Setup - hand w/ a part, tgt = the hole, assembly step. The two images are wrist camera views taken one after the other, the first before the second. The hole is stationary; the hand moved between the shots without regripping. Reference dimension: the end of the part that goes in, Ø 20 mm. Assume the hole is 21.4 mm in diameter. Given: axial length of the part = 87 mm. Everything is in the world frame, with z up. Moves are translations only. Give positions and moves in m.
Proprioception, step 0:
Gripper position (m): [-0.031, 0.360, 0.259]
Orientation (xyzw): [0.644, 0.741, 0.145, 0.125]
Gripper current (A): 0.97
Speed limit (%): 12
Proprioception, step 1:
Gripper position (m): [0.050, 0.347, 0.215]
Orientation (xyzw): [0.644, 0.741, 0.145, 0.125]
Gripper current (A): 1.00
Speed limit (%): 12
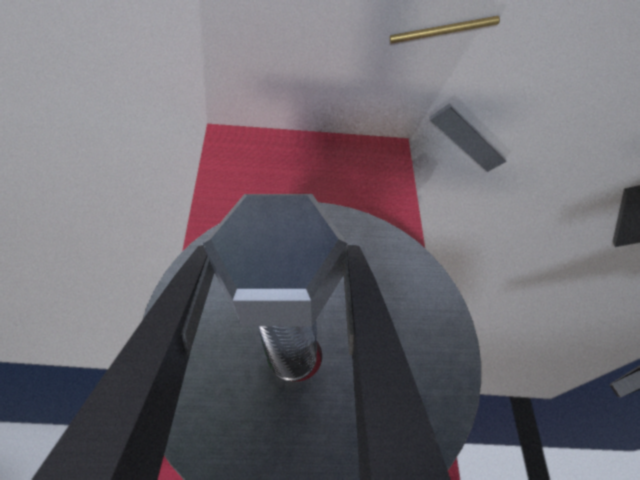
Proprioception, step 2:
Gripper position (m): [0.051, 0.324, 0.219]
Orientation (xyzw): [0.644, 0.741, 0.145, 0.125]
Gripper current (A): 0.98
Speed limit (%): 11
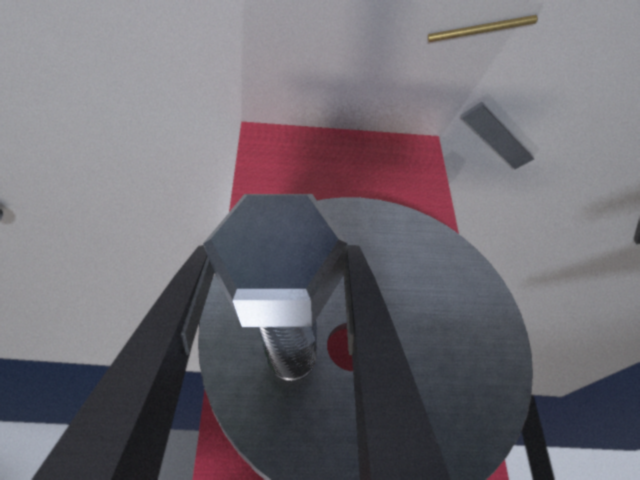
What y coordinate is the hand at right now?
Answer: 0.324
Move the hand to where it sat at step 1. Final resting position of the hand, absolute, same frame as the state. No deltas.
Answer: [0.050, 0.347, 0.215]
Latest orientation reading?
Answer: [0.644, 0.741, 0.145, 0.125]
